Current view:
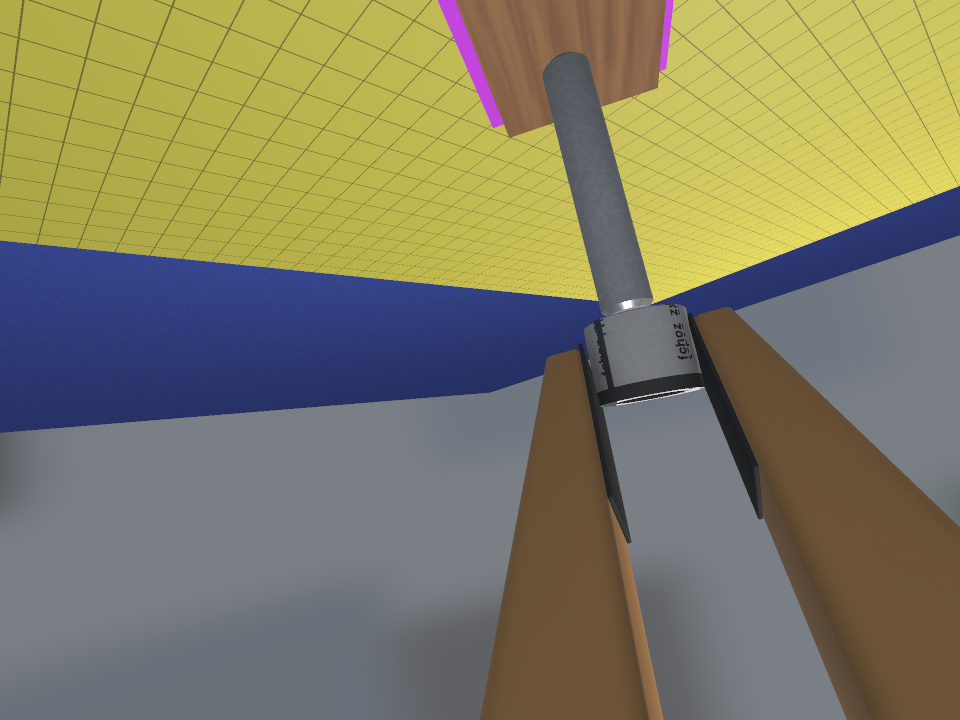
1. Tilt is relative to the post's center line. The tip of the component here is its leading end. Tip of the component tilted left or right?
Right
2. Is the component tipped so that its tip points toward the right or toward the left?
Its tip points toward the right.
